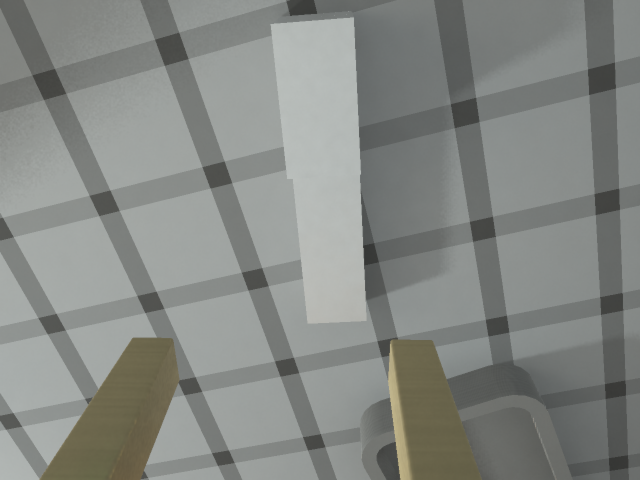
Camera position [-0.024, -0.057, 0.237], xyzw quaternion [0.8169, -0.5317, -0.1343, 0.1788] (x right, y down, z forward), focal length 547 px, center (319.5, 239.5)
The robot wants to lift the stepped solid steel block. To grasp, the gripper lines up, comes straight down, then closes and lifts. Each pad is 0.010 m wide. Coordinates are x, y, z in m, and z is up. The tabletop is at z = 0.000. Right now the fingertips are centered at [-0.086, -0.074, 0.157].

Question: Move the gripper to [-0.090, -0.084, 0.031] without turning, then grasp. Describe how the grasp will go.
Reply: It's held firmly, and lifts cleanly.

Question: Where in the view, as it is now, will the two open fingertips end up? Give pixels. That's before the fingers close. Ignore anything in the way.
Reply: [282, 174] and [380, 173]

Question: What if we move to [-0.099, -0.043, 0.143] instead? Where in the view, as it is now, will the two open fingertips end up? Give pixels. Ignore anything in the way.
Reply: [36, 314] and [222, 315]

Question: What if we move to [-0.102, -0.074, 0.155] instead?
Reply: [155, 412] and [352, 414]

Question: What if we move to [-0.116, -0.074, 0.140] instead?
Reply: [159, 405] and [326, 407]
